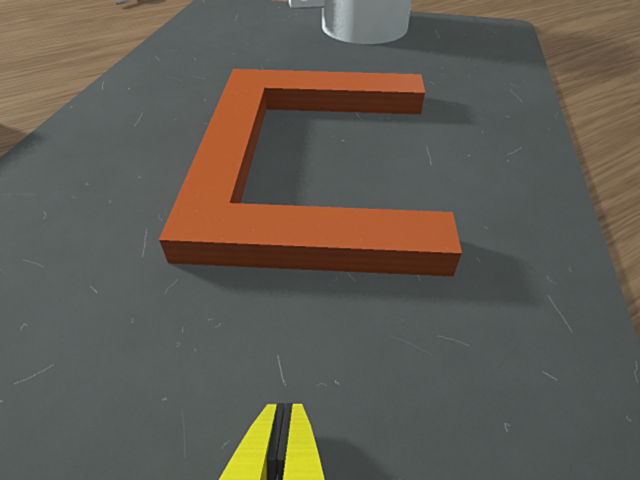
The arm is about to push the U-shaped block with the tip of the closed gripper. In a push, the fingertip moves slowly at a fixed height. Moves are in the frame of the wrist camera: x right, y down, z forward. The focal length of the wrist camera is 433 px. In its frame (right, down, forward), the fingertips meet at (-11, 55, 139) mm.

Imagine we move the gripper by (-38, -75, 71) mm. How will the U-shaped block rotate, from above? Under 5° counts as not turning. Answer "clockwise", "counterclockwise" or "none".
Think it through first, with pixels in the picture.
The push goes from (285, 411) to (217, 199).
In the picture, it goes mostly up.
The center of mass is at (291, 149).
The push's line passes left of the center of mass.
Pushing up, left of the center of mass, turns it clockwise.
Answer: clockwise

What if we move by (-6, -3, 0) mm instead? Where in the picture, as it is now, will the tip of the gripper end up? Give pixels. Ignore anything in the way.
(265, 401)
